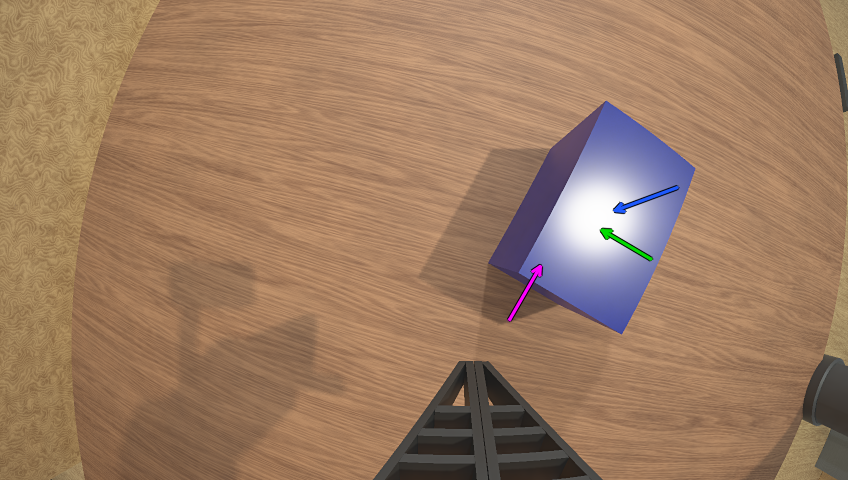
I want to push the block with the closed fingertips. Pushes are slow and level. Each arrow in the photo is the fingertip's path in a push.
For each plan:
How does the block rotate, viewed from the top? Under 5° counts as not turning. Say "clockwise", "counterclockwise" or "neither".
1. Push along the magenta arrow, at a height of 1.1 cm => neither
